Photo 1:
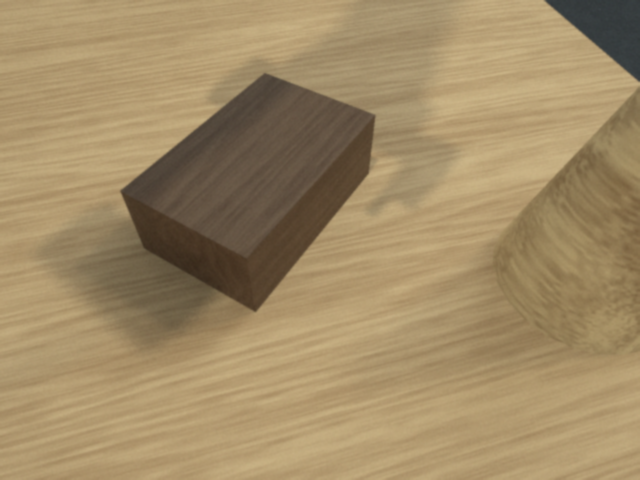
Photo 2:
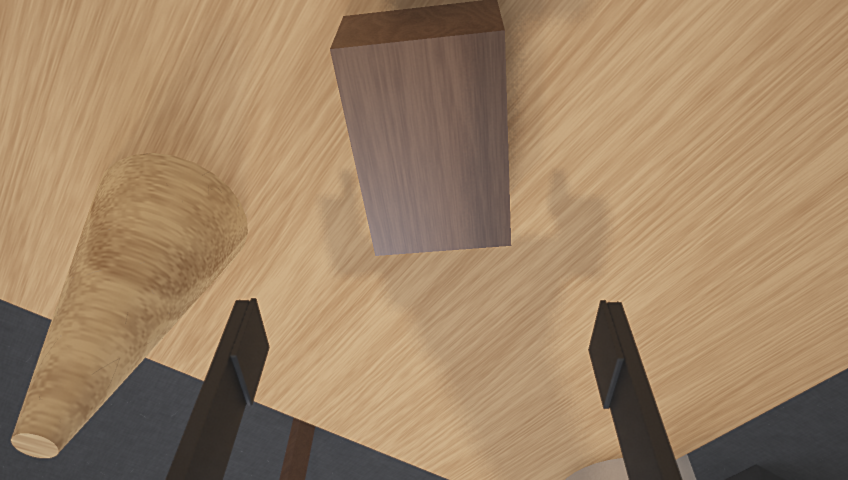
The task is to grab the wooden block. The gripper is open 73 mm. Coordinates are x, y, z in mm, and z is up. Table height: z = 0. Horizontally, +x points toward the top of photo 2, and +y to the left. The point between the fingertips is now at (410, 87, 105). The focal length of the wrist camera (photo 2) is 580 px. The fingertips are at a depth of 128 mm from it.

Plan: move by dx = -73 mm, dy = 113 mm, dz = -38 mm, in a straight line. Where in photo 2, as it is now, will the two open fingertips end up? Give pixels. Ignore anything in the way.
(9, 379) and (211, 381)

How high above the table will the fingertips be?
66 mm

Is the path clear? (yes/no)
no

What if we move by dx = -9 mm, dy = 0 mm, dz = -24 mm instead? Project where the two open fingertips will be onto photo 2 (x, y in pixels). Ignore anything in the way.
(291, 281) and (568, 282)

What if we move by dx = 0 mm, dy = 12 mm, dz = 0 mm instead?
(209, 322) and (538, 324)
